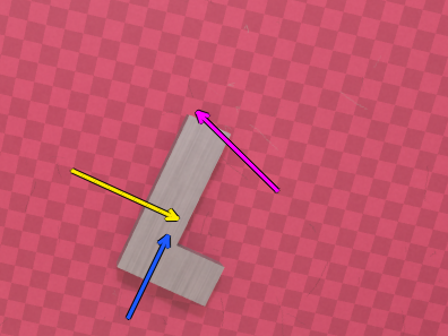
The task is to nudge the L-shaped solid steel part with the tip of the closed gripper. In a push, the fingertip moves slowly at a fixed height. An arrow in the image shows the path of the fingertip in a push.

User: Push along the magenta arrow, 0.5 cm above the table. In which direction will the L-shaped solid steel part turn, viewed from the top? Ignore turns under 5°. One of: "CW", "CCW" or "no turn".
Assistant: CCW
